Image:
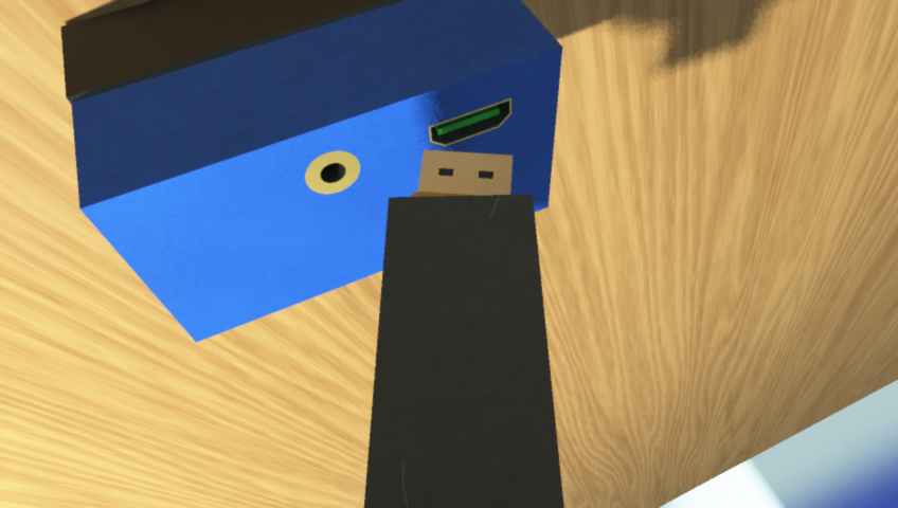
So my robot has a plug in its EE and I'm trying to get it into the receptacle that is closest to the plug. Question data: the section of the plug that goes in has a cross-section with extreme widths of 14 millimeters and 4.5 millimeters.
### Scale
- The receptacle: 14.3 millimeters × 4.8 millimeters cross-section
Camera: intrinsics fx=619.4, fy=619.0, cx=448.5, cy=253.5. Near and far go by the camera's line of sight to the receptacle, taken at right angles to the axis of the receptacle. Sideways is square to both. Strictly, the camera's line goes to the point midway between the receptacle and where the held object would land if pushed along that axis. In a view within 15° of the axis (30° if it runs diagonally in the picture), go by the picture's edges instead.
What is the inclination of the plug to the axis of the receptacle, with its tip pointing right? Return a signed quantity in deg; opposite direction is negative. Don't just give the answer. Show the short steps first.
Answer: Tip at [468, 160]
10 mm back along its center line: [462, 212]
If it were straight, that would be at [495, 202]
The difference has a component of 32.6 px left
At about 6.6 px/mm, that's 32.6 / 6.6 = 4.9 mm
Its tail end leans asin(4.9 / 10) = 29° that way, so its tip points right
=> +29
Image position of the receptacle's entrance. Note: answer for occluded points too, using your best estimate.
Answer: [471, 124]
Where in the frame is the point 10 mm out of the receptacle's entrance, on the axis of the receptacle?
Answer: [496, 163]
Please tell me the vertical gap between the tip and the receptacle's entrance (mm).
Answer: 7.5
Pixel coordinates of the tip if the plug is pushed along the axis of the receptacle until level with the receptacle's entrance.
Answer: [449, 130]
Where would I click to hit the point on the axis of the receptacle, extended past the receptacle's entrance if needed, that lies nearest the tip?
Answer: [490, 153]
